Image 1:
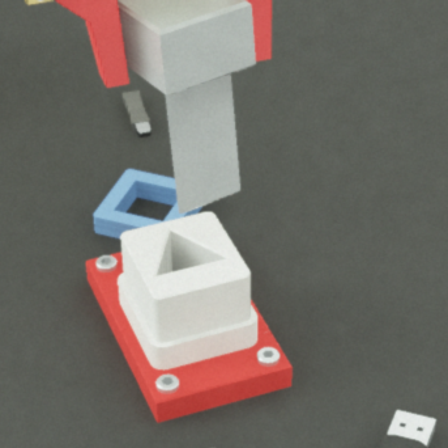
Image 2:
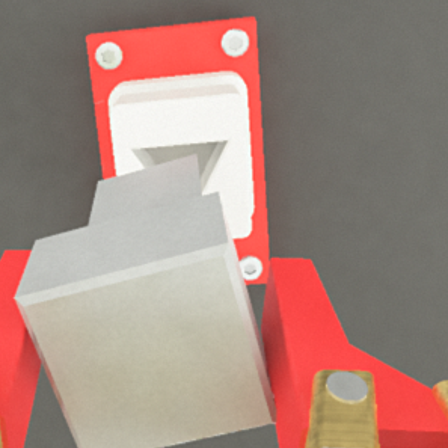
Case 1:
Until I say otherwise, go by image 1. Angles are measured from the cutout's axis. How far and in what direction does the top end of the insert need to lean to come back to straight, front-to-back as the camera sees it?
5.4° toward the camera
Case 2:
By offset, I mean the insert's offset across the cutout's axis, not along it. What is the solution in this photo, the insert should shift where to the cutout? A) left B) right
A
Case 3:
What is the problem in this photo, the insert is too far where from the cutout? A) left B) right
B
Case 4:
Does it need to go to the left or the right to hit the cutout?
left
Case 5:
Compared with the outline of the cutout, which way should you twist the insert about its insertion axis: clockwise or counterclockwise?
Twist it clockwise.
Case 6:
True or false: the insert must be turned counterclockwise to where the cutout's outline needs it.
False
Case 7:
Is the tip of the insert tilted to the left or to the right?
The tip is tilted to the right.
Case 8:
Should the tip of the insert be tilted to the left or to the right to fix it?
The tip should be tilted to the left.
